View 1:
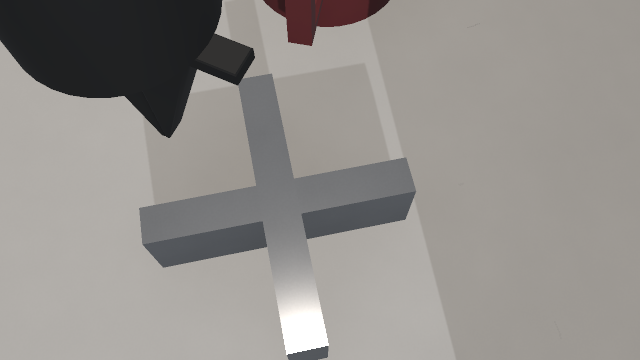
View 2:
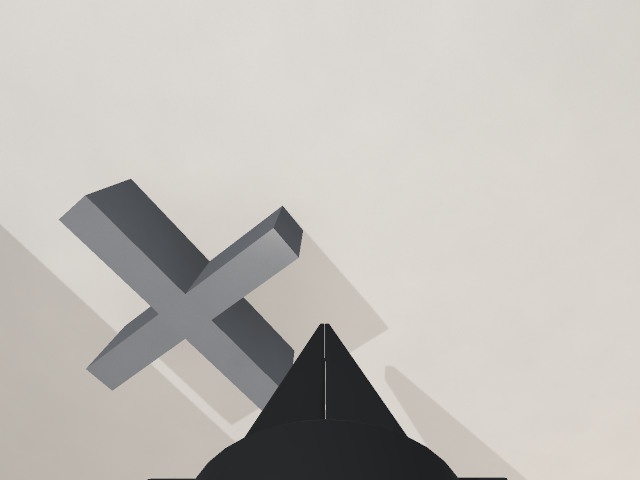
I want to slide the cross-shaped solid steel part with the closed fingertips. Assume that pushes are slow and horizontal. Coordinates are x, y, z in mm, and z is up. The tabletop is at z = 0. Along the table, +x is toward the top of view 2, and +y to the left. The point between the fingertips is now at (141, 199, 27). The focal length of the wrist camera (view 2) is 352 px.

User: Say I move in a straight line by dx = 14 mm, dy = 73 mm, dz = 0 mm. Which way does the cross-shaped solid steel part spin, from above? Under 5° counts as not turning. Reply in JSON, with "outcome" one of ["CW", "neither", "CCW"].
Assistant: {"outcome": "neither"}

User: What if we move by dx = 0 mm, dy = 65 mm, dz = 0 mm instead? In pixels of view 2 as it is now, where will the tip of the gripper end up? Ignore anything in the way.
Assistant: (182, 331)
